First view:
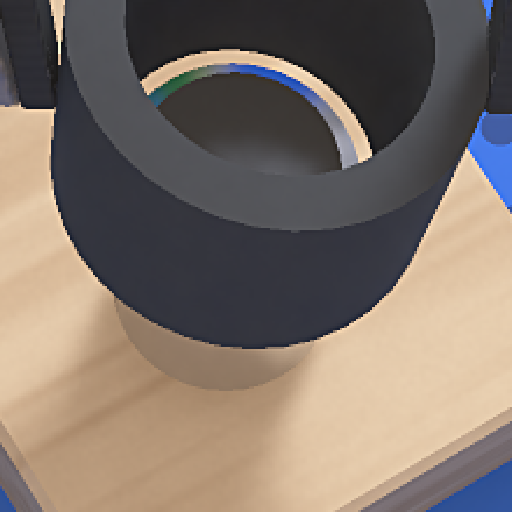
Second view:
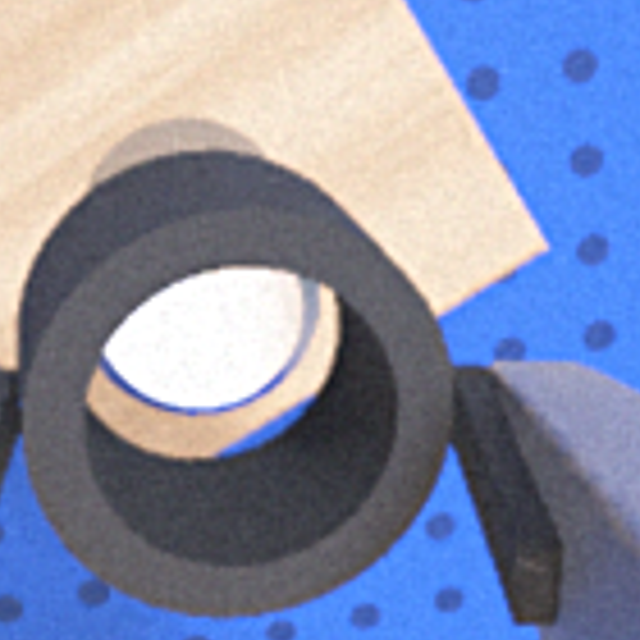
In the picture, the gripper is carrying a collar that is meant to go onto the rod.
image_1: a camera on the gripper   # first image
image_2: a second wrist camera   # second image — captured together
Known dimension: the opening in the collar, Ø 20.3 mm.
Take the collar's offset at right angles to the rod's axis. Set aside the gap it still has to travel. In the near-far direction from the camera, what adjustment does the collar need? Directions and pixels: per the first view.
Move it farther from the camera.

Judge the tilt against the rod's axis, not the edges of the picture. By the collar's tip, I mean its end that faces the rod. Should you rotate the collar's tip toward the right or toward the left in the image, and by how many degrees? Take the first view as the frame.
Toward the right, 4°

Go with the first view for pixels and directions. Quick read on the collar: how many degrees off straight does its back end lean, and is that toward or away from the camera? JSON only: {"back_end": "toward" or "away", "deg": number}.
{"back_end": "away", "deg": 4}
